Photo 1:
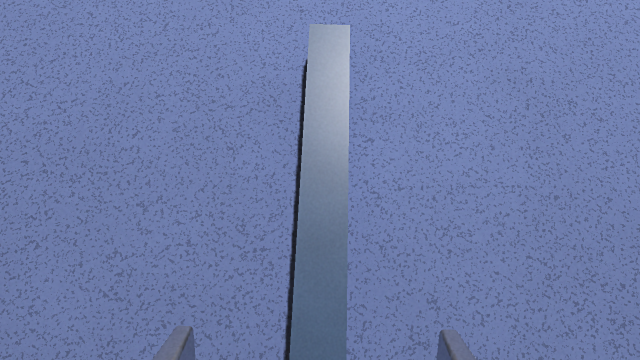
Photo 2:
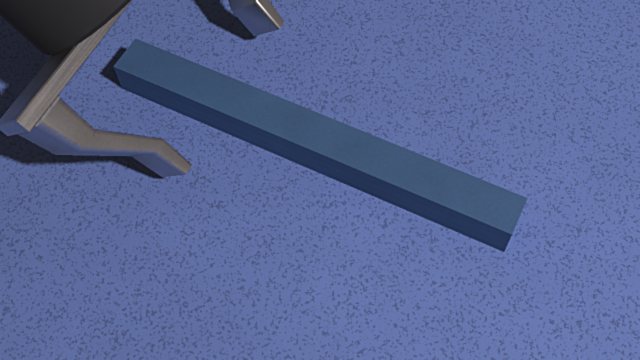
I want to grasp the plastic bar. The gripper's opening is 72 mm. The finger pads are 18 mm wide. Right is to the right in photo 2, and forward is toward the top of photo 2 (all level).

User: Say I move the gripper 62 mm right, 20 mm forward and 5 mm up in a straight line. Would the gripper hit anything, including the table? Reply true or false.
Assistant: true
